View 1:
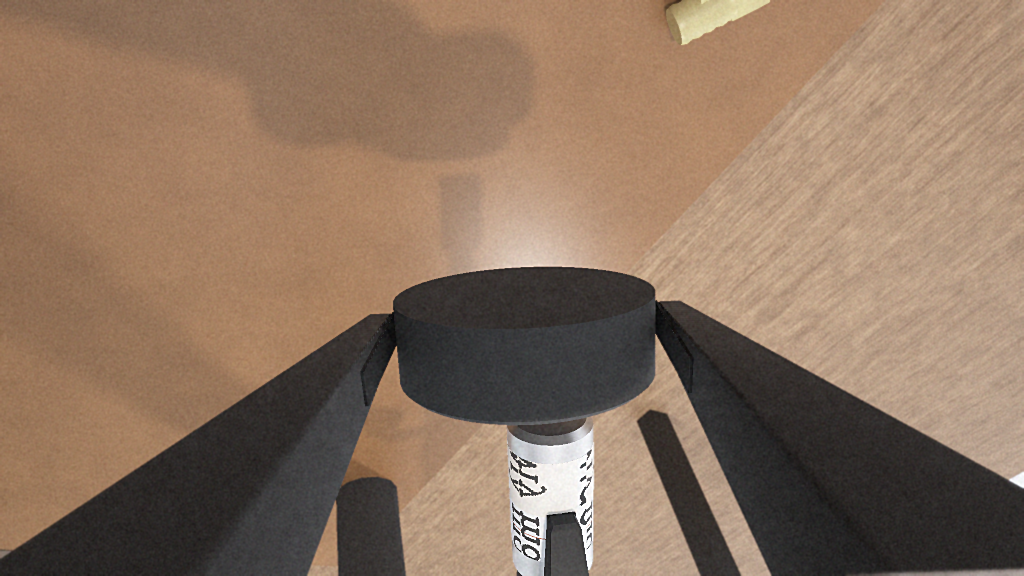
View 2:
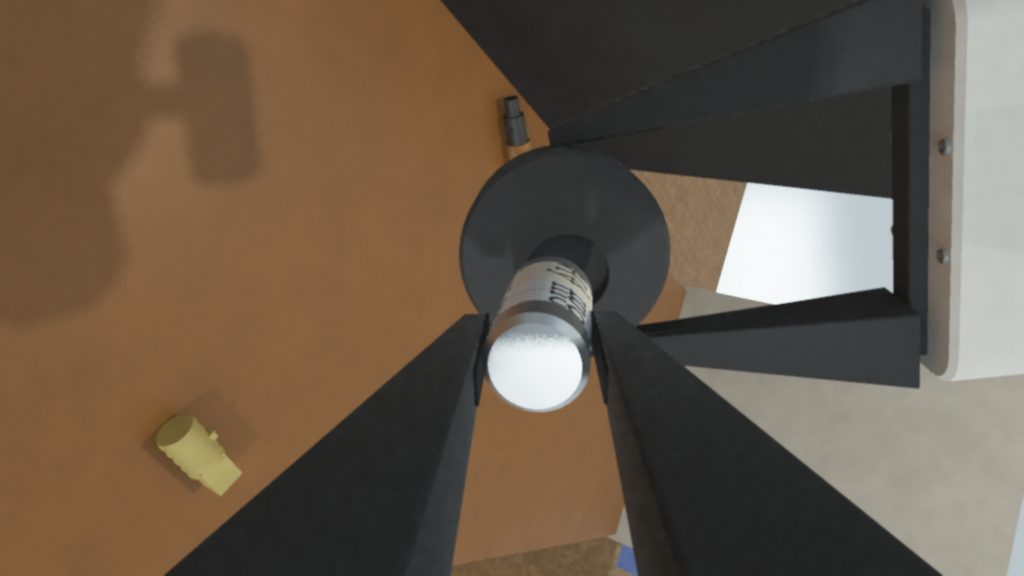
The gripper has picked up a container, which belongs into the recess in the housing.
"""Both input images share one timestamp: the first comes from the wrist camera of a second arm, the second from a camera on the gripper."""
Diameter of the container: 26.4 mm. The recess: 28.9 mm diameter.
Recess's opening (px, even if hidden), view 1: (547, 371)
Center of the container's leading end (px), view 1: (549, 416)
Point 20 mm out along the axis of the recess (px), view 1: (549, 435)
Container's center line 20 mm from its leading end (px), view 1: (550, 472)
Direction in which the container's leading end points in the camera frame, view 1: [-0.04, -0.95, -0.31]
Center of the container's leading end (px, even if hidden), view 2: (550, 294)
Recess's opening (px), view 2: (567, 275)
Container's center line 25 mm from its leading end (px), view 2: (544, 323)
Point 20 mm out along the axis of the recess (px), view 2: (570, 293)
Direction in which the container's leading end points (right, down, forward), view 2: [0.13, -0.31, 0.94]
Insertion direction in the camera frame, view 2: [0.04, -0.31, 0.95]
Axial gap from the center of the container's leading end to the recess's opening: 16.6 mm
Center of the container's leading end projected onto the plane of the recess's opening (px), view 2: (549, 279)
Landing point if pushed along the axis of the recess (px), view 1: (547, 364)
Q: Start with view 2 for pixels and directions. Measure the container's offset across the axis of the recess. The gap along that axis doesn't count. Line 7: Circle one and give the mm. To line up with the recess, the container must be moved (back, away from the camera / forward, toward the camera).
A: Forward, toward the camera, 0.8 mm
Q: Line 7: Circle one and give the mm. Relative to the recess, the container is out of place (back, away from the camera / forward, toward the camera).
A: Back, away from the camera, 0.8 mm
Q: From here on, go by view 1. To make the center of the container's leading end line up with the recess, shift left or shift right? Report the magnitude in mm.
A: 0.2 mm left
